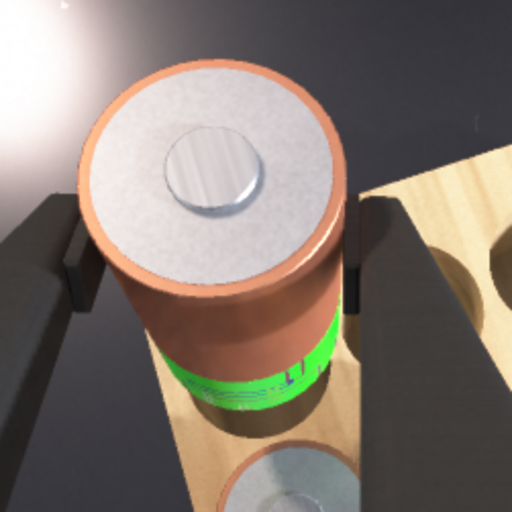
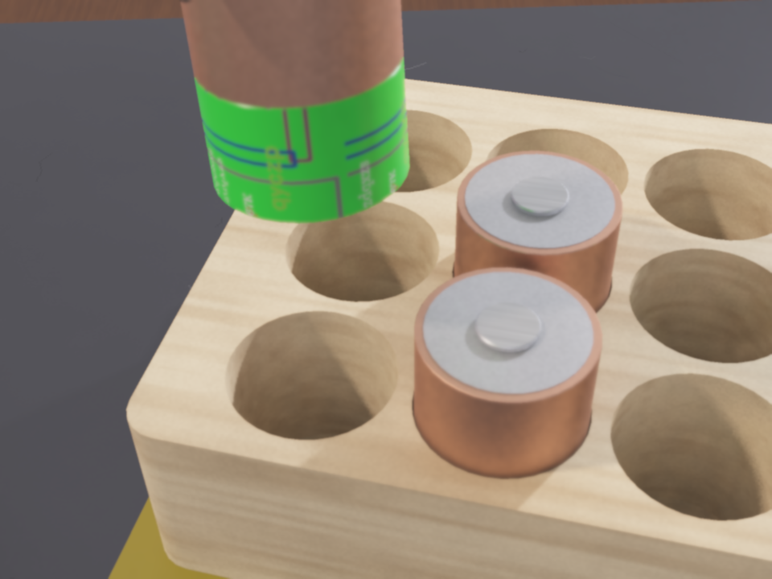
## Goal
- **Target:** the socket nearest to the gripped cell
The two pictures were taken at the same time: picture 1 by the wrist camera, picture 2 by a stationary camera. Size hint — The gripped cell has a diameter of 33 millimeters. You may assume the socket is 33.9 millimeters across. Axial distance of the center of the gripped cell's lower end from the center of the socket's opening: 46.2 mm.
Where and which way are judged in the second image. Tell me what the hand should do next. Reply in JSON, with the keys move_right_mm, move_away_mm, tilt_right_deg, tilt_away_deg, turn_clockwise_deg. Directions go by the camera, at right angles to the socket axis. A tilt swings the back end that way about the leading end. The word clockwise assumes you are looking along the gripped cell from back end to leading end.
{"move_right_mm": -3.2, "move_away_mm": -3.6, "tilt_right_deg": 2, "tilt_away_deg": -6, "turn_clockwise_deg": 0}
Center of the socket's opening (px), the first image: (257, 363)
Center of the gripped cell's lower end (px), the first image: (249, 321)
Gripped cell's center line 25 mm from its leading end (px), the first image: (237, 273)
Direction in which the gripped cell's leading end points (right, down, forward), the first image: [-0.04, 0.37, 0.93]
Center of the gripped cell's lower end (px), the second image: (311, 170)
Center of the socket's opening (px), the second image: (311, 371)
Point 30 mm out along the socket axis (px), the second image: (300, 257)
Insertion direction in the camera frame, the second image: [0.02, 0.72, 0.69]
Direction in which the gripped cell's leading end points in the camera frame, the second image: [0.06, 0.79, 0.61]
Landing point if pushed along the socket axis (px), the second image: (327, 356)
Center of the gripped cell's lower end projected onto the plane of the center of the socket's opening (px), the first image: (278, 364)
